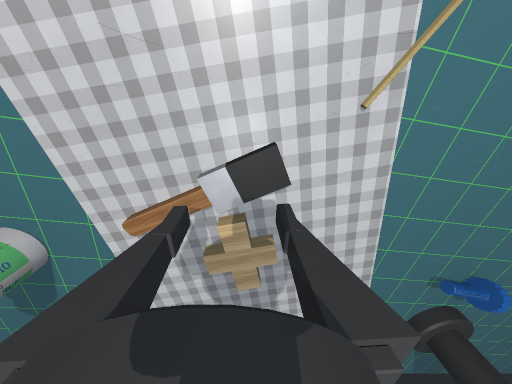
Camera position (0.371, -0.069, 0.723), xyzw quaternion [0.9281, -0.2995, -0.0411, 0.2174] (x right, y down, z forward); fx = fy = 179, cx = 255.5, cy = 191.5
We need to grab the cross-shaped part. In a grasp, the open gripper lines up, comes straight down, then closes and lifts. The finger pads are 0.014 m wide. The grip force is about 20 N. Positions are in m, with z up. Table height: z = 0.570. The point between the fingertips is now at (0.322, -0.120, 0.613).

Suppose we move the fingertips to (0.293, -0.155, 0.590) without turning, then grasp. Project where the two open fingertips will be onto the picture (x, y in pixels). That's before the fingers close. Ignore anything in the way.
(200, 244) and (266, 241)

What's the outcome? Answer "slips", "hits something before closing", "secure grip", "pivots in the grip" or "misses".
misses

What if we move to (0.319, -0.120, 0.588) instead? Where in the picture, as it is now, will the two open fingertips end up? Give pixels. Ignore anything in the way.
(194, 201) and (268, 200)

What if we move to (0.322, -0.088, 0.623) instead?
(145, 188) and (250, 186)
